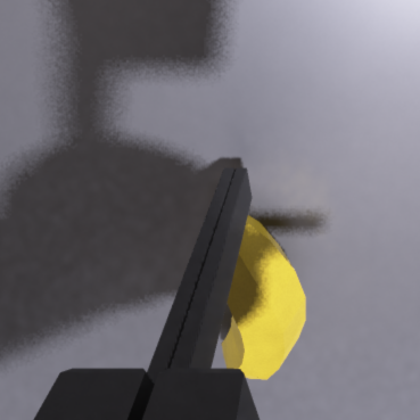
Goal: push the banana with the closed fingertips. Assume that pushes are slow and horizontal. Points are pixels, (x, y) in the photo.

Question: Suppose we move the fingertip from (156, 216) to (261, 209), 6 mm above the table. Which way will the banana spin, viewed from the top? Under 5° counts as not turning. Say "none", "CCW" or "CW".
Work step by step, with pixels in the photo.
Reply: In the photo, it goes mostly right.
The center of mass is at (258, 313). Projected to the push's height, it's at (261, 298).
The push's line passes above the center of mass.
Pushing right, above the center of mass, turns it clockwise.
Answer: CW
